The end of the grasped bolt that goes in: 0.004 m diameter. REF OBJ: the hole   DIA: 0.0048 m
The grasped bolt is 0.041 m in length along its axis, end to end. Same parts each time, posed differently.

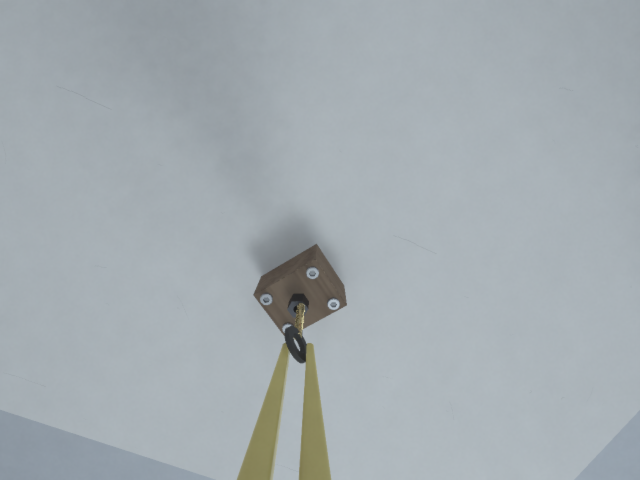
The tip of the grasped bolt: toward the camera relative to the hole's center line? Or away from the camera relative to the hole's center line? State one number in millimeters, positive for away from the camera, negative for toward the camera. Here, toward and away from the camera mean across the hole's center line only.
-2.2

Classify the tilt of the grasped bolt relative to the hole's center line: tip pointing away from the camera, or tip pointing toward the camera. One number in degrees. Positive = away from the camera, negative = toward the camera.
0

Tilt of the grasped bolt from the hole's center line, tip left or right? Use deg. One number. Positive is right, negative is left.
-1

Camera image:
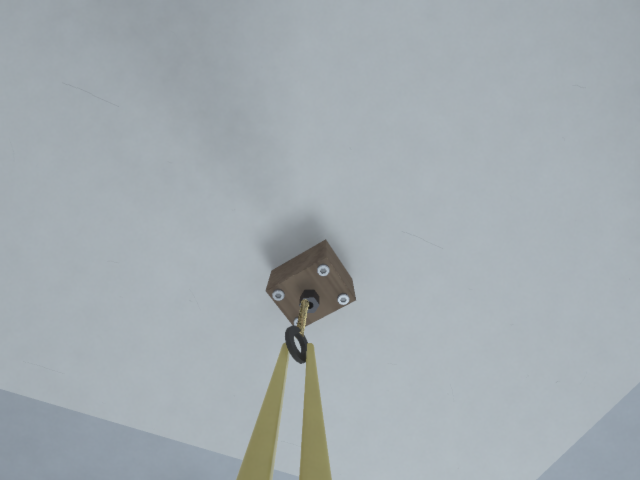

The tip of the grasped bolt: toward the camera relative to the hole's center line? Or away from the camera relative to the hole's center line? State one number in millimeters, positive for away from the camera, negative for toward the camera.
-5.8

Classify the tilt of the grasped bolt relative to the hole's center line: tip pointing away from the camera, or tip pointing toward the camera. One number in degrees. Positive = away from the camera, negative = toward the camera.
0

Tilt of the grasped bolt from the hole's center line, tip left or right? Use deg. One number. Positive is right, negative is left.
3

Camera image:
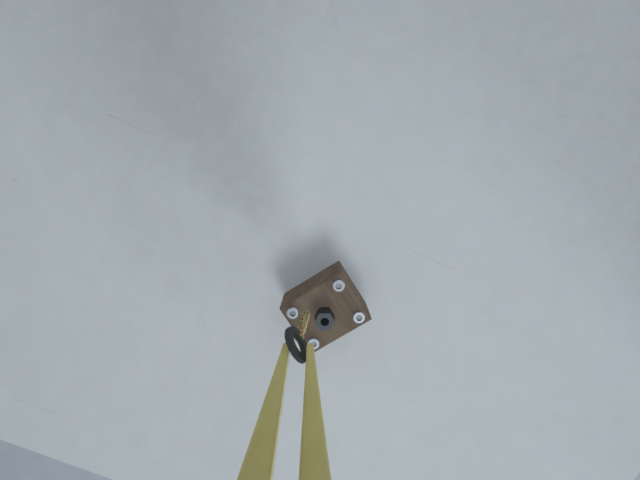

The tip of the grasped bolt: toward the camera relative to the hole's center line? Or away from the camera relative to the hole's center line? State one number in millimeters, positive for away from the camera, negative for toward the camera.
-4.8

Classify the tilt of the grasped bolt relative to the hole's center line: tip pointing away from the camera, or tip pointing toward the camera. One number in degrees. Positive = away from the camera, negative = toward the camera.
0

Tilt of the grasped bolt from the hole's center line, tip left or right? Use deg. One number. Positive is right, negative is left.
5

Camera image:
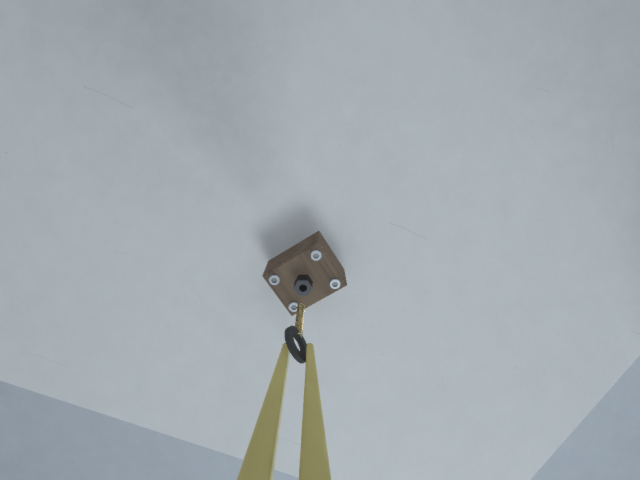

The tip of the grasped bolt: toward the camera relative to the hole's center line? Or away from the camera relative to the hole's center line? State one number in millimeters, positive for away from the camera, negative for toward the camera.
0.0

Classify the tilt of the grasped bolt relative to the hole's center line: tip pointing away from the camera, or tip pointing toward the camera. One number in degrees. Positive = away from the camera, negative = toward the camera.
0

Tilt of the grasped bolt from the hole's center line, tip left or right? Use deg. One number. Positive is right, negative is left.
0

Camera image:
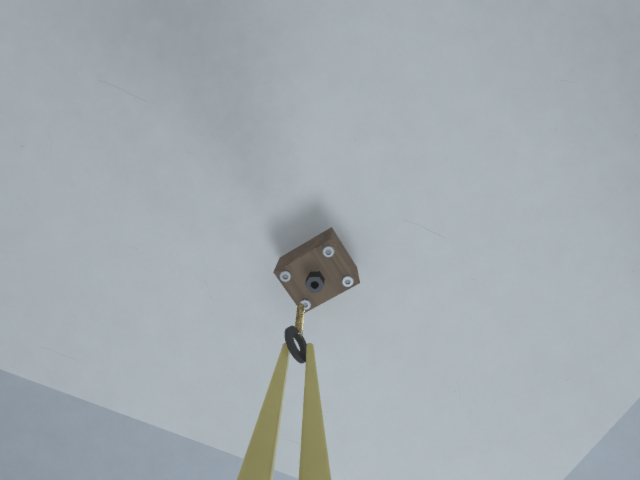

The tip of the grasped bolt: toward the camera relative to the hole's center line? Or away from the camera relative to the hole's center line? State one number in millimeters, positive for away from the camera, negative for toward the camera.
5.1

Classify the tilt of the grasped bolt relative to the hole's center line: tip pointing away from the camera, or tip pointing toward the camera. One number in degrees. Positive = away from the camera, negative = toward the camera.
0

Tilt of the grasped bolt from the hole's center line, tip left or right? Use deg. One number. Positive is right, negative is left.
-2

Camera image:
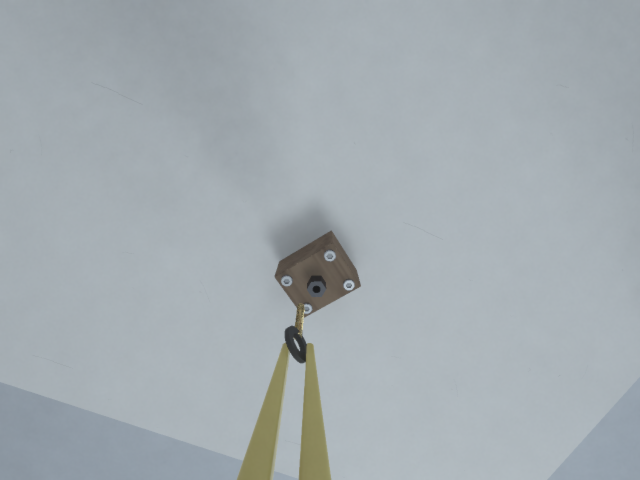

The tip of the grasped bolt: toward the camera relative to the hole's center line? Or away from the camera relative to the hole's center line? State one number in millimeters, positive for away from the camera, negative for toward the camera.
2.1

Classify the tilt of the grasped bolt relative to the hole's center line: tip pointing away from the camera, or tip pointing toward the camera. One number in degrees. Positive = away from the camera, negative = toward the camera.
0

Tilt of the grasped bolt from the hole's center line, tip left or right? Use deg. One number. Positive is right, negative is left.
0

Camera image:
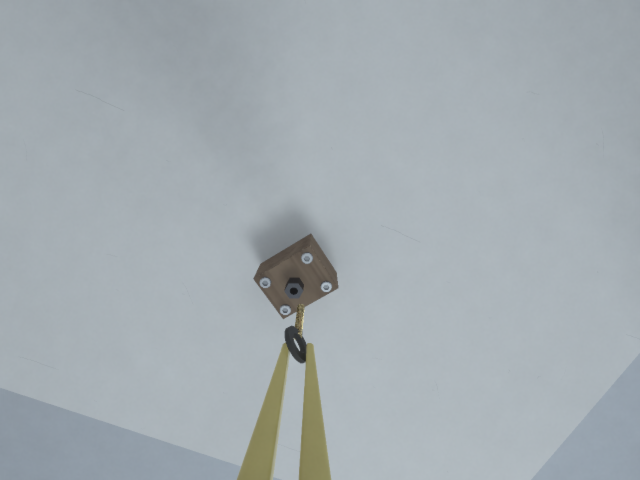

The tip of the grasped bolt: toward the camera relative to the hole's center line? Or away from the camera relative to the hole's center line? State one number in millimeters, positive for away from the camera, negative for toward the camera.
-1.3

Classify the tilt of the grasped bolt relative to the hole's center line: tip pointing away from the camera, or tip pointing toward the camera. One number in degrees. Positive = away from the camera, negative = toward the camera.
0

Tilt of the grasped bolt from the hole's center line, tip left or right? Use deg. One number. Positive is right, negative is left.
0

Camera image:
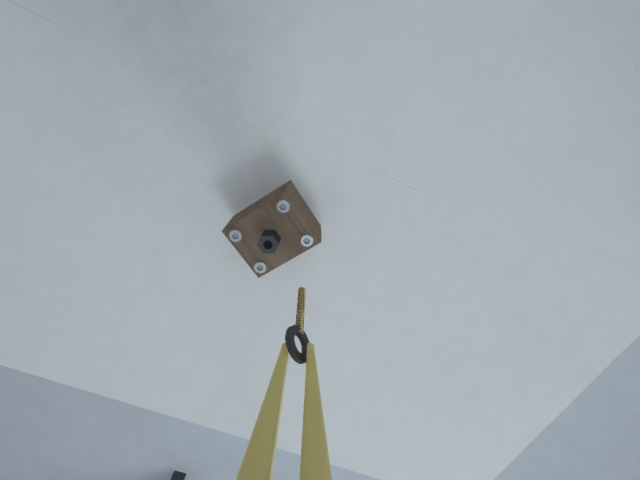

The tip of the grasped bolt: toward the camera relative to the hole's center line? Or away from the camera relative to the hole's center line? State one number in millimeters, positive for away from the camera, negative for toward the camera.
17.7

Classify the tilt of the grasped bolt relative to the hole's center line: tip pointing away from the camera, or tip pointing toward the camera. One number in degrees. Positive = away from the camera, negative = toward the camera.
-14

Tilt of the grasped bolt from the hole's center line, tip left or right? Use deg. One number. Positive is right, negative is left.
-3
